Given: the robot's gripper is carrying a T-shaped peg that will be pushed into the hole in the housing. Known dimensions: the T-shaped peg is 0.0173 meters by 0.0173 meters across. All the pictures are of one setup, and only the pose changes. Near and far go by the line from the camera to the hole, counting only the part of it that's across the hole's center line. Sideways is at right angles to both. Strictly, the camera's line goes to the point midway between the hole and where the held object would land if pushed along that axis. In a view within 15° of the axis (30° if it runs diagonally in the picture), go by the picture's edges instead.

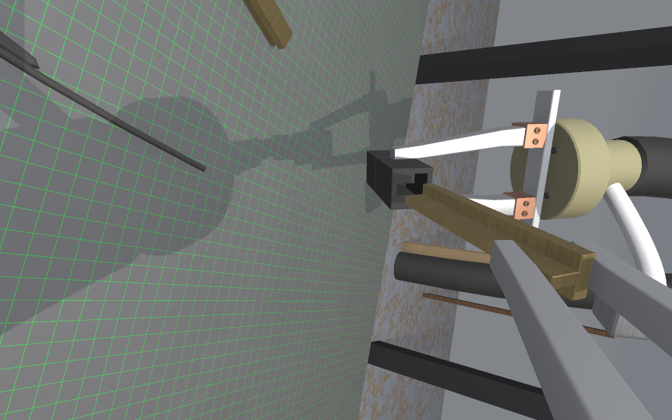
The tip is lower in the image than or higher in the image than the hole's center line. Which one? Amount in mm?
1.5 mm lower

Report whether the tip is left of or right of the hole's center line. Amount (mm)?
1.7 mm left

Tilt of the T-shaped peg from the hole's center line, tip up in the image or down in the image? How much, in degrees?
0.4° up

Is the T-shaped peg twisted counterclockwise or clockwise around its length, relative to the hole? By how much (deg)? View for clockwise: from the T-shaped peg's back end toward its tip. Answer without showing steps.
0.0°
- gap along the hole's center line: 16.9 mm

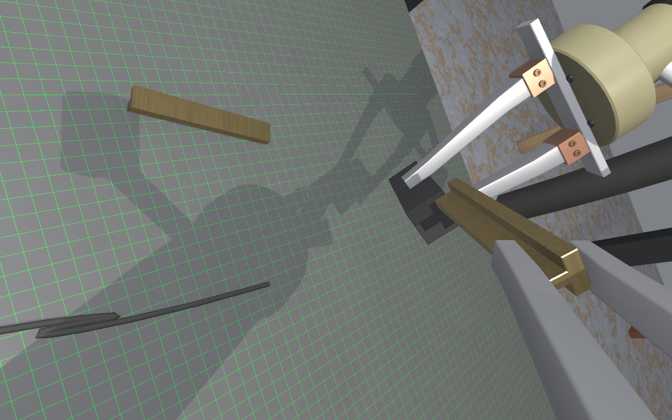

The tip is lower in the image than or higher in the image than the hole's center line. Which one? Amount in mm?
15.8 mm higher

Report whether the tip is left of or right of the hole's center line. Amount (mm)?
5.5 mm right

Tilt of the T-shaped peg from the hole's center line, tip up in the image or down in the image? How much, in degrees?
3.0° down

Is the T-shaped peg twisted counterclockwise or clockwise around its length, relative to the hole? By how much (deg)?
6.0° clockwise
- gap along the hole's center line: 3.6 mm

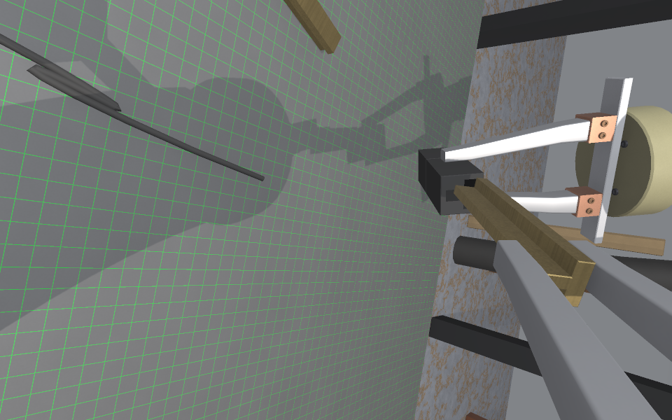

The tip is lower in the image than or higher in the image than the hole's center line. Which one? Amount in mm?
6.6 mm higher

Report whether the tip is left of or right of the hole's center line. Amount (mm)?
0.0 mm

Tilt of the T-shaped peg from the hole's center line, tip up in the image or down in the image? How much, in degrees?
1.1° down

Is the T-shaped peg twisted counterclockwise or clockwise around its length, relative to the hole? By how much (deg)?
11.8° clockwise
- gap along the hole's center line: 11.5 mm

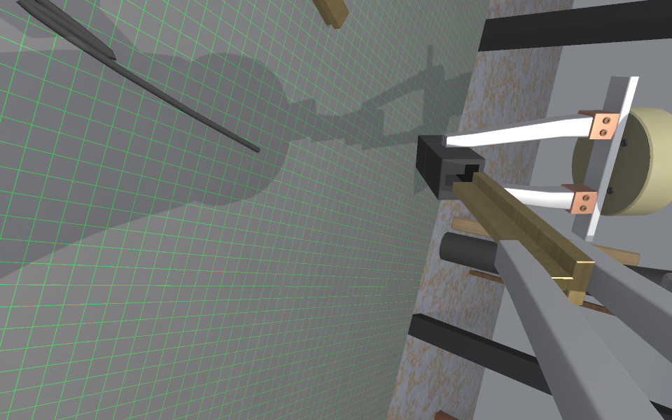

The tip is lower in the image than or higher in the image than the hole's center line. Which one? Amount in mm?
0.0 mm

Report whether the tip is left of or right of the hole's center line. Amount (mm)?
0.0 mm

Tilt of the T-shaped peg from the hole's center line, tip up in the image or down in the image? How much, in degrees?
0.0°

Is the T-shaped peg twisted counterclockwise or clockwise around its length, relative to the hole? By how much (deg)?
0.0°
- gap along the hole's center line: 11.6 mm

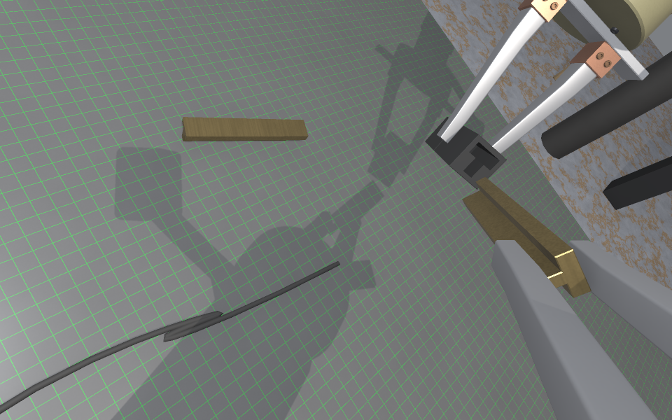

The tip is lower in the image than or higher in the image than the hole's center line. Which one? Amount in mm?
13.0 mm lower

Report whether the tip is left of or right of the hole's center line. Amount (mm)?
7.8 mm left

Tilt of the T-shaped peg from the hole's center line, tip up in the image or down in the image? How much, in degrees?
4.0° down

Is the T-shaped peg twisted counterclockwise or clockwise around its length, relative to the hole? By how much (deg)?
21.0° clockwise
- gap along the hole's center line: 27.4 mm

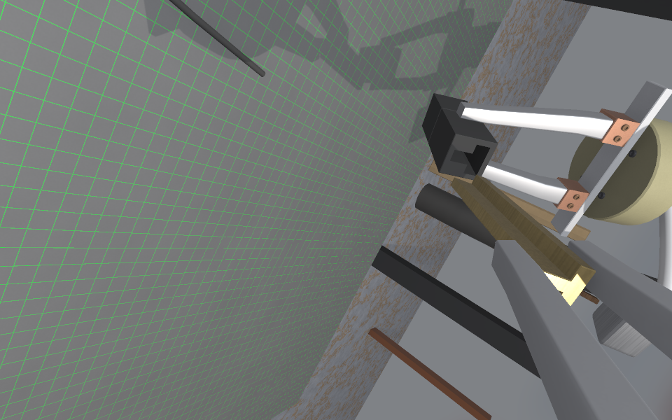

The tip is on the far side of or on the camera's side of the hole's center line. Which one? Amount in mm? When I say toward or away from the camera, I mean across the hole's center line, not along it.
8.8 mm to the far side

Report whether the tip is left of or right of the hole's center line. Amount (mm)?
8.0 mm left

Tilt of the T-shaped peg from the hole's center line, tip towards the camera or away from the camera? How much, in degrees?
9.4° away

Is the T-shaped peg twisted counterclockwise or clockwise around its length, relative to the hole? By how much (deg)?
8.0° clockwise
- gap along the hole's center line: 12.6 mm

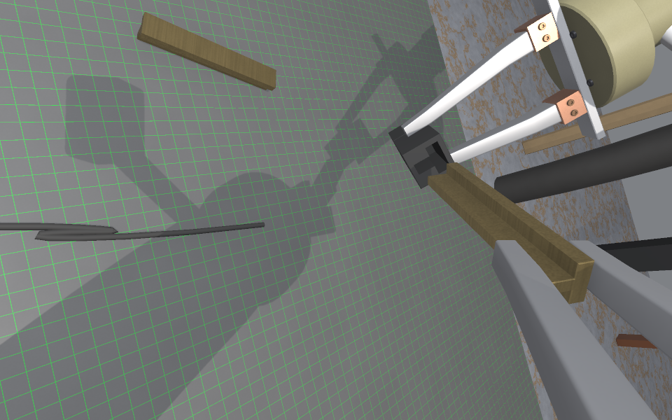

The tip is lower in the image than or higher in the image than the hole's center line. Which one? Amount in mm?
3.5 mm lower

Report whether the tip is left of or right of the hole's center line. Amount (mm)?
2.2 mm right

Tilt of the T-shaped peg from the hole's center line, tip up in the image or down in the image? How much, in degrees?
3.4° up

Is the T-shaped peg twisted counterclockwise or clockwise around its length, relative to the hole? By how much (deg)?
26.4° clockwise
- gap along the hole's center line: 22.6 mm

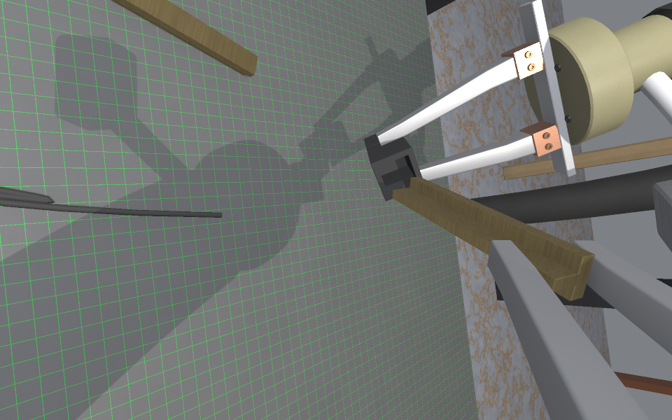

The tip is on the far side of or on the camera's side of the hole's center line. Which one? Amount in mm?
5.3 mm to the far side

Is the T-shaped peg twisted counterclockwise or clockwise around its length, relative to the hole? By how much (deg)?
25.0° clockwise
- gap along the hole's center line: 17.2 mm
